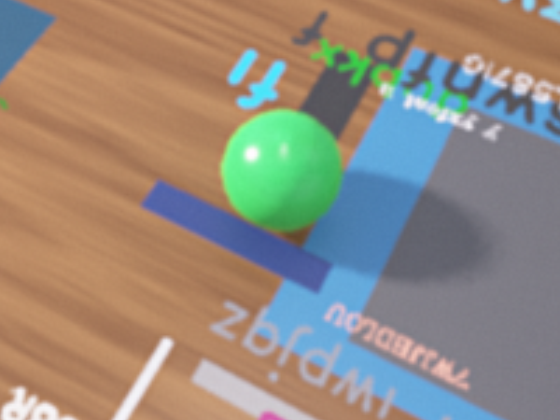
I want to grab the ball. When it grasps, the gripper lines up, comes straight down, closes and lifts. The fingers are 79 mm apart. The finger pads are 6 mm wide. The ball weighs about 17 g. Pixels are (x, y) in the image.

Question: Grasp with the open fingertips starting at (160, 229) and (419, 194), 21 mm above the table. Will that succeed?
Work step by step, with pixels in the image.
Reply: Way in: clear.
The fingers overlap it by 11 mm from their tips.
They meet a corner or a slope.
That's too steep for friction to hold.
Answer: No
